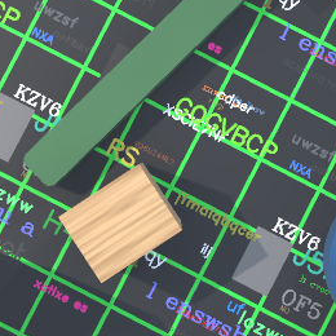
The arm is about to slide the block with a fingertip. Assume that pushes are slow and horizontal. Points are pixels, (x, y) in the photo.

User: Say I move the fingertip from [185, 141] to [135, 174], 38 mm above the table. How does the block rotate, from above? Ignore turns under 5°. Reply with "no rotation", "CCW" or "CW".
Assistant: CCW
